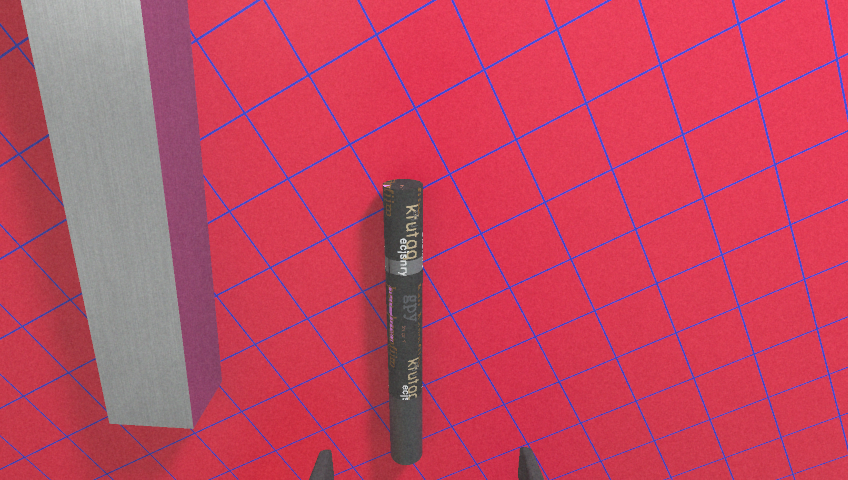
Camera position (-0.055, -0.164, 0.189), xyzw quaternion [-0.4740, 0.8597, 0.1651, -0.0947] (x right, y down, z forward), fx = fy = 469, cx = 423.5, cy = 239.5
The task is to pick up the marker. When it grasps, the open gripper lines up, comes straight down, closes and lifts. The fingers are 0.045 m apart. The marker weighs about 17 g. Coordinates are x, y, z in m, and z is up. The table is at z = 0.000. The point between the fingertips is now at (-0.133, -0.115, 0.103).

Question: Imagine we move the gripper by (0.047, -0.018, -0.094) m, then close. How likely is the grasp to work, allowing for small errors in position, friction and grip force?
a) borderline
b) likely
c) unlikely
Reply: a

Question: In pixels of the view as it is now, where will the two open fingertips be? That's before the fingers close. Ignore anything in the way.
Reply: (340, 171) and (456, 170)
